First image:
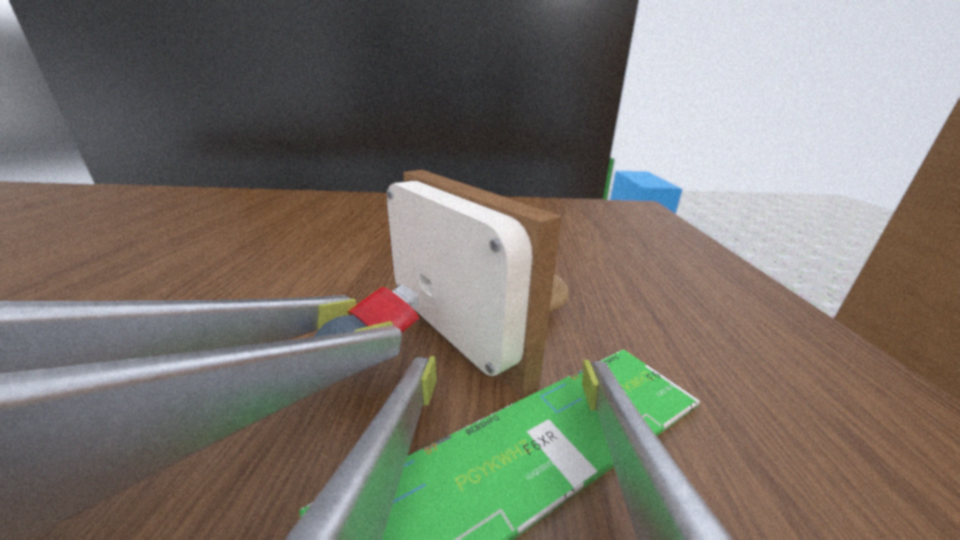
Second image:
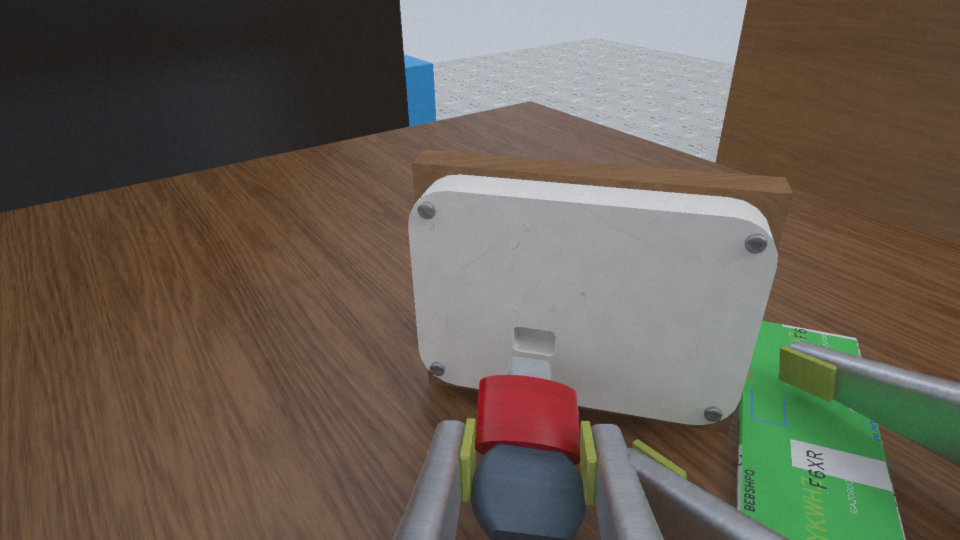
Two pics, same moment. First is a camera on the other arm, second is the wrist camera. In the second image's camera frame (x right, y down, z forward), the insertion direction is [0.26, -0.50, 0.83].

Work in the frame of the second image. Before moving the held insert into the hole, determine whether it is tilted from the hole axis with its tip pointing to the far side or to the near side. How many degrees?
12 deg to the near side
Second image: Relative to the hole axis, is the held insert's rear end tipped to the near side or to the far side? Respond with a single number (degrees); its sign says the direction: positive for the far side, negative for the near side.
+12
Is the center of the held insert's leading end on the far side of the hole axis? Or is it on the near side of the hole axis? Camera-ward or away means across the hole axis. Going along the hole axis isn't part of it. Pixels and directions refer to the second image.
far side
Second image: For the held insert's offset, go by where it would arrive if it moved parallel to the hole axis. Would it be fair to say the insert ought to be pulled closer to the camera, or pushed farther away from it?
pulled
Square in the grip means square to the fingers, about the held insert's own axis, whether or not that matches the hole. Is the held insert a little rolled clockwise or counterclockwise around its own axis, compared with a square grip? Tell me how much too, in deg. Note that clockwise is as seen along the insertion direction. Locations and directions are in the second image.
13 deg clockwise
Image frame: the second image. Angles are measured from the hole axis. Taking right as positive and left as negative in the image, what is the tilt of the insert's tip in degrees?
-14°
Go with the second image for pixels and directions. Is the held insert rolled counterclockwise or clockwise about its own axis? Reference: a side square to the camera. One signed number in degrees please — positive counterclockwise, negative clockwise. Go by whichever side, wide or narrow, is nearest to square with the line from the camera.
-13
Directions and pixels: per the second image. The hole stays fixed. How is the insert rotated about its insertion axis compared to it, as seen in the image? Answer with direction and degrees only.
clockwise 13 degrees
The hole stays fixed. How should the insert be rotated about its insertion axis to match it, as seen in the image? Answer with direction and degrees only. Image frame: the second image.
counterclockwise 13 degrees
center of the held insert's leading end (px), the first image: (410, 294)
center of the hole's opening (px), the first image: (425, 284)
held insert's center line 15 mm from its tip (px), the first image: (384, 314)
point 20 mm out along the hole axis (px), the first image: (383, 297)
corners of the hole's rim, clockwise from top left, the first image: (418, 272), (431, 281), (432, 296), (419, 286)
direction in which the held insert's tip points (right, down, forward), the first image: [0.64, -0.53, 0.56]
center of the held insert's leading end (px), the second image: (528, 366)
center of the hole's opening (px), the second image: (534, 341)
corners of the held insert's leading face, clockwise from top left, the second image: (511, 355), (551, 361), (544, 376), (506, 371)
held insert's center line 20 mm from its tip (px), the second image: (528, 436)
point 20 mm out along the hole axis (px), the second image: (518, 391)
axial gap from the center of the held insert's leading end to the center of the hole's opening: 7 mm
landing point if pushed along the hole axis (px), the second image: (533, 348)
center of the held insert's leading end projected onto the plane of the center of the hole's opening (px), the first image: (425, 289)
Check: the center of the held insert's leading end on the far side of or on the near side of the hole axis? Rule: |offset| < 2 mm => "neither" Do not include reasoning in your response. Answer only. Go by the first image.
neither
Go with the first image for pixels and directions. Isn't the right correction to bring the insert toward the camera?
Yes
